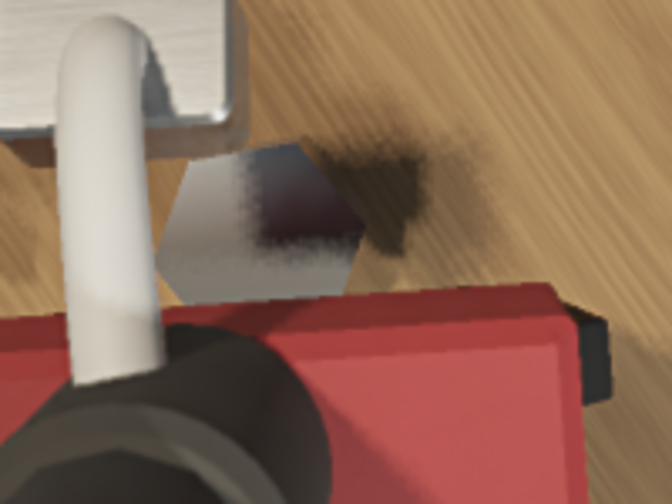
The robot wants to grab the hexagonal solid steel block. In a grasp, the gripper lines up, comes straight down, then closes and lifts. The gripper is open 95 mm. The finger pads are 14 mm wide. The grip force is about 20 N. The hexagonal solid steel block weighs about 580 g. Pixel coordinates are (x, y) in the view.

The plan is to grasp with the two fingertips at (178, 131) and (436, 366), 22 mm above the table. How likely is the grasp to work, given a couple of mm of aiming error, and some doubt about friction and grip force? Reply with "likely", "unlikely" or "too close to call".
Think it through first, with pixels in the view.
Way in: clear.
The fingers overlap it by 13 mm from their tips.
Width at the pads: 54 mm
Once gripped, the pads press on it about 10° from head-on.
Weight: about 580 g
Center of mass: (265, 236), 6 mm horizontally from the middle of where it's gripped
The pads can hold that.
Answer: likely
